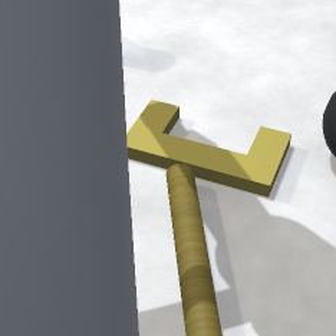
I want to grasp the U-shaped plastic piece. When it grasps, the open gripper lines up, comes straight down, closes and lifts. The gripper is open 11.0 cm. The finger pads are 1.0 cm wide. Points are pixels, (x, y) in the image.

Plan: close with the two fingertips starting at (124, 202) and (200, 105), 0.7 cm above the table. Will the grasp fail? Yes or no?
No
